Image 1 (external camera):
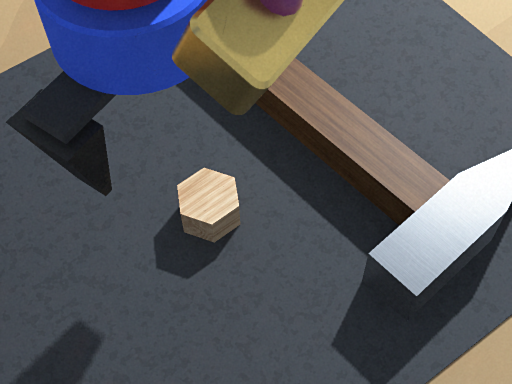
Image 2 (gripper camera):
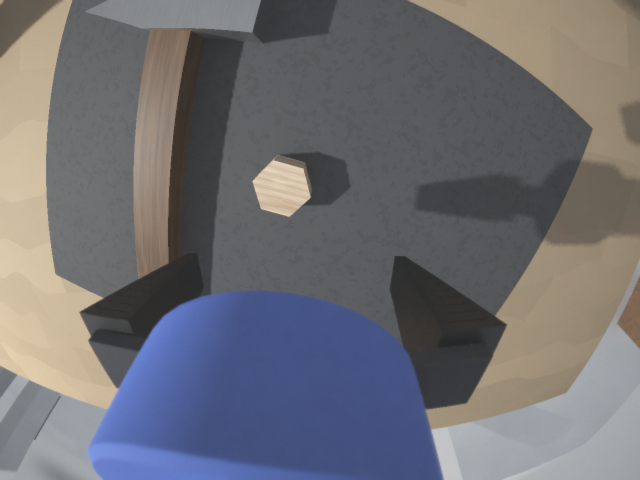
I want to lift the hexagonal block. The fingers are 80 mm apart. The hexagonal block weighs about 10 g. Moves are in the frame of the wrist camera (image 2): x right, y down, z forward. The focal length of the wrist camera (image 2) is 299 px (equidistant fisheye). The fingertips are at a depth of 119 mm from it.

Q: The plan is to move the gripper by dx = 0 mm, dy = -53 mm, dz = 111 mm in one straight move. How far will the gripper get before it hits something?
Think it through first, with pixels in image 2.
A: Path of the gripper's tip: [293, 272] to [306, 188]
Height above the table: 90 mm to -33 mm
After 90 mm, a finger hits the table at [370, 191].
Answer: About 90 mm

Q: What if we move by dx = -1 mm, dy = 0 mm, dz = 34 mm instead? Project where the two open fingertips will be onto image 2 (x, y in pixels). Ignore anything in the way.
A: [223, 263] and [374, 266]

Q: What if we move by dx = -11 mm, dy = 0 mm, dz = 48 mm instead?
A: [215, 261] and [353, 264]

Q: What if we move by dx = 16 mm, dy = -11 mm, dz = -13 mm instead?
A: [226, 245] and [440, 247]

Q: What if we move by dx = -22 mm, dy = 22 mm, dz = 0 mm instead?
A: [159, 316] and [337, 326]

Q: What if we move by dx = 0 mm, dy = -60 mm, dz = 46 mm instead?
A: [233, 159] and [371, 159]

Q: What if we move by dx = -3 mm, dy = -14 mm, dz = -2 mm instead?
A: [191, 238] and [385, 240]

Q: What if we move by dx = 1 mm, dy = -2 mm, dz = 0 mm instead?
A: [201, 265] and [393, 268]
